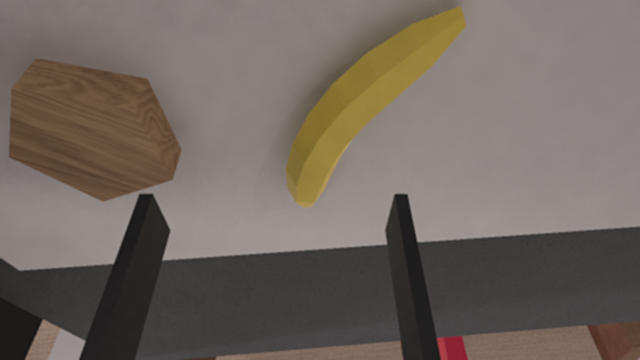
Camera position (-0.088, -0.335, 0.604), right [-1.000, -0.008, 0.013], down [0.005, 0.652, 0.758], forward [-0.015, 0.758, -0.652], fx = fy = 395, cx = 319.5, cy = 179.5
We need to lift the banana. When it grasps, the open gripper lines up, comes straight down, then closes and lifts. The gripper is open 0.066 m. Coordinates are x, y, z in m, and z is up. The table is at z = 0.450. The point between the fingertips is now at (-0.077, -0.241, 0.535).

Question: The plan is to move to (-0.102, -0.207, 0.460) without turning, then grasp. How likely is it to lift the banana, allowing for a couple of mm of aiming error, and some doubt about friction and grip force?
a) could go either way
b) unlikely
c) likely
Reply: a

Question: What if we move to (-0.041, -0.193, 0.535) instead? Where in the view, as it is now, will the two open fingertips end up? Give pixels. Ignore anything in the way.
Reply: (104, 286) and (277, 285)

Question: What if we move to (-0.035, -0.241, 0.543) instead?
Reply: (3, 233) and (242, 233)

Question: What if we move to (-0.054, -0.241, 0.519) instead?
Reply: (102, 169) and (310, 170)

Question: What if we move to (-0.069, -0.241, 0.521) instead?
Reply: (145, 175) and (355, 175)
